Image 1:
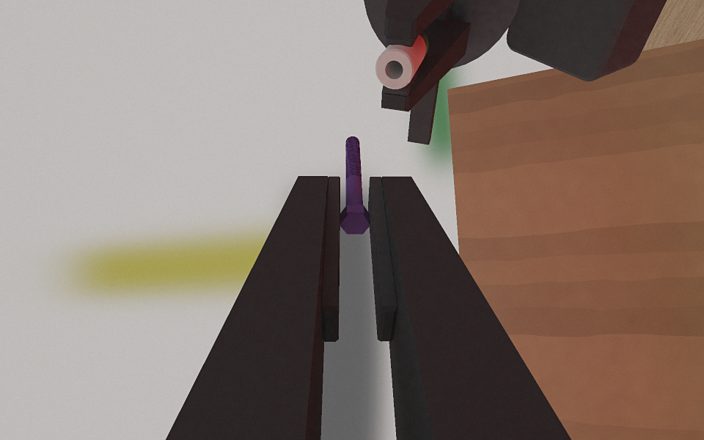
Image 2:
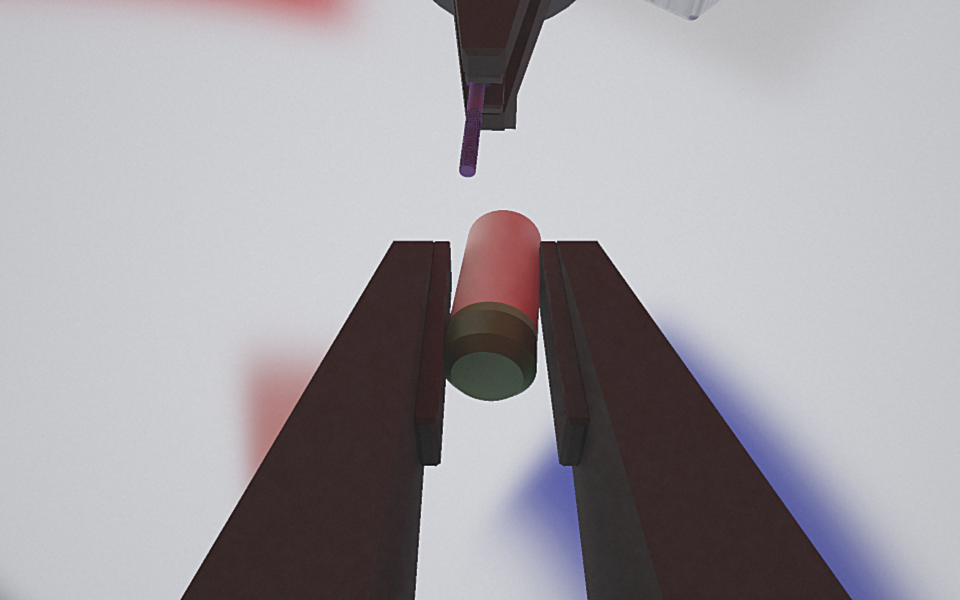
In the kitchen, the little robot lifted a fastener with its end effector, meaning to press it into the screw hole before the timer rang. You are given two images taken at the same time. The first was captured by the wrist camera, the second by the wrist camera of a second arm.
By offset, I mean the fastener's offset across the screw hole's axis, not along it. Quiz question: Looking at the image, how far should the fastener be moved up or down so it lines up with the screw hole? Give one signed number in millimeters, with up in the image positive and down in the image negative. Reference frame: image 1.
+8 mm
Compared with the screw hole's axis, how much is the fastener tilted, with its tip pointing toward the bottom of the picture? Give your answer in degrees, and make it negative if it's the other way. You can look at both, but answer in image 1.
-1.8
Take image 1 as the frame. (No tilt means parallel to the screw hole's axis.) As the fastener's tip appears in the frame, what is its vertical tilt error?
Tip tilted up
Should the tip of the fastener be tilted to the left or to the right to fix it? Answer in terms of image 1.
The tip should be tilted to the right.
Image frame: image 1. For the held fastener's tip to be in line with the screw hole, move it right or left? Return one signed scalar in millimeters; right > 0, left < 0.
3
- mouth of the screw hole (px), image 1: [394, 70]
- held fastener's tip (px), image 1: [352, 142]
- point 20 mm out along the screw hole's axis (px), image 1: [372, 100]
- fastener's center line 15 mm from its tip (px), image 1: [353, 182]
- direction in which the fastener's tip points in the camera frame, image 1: [-0.01, -0.64, 0.76]
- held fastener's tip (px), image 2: [467, 171]
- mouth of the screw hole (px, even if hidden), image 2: [504, 240]
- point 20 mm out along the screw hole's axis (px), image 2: [513, 170]
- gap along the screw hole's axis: 24 mm
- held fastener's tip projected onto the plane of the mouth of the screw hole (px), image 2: [445, 253]
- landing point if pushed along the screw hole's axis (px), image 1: [380, 100]
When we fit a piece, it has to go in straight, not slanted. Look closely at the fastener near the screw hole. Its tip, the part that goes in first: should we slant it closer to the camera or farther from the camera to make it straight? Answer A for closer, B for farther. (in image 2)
A
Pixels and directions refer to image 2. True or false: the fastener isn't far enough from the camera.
False
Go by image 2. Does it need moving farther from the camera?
No.
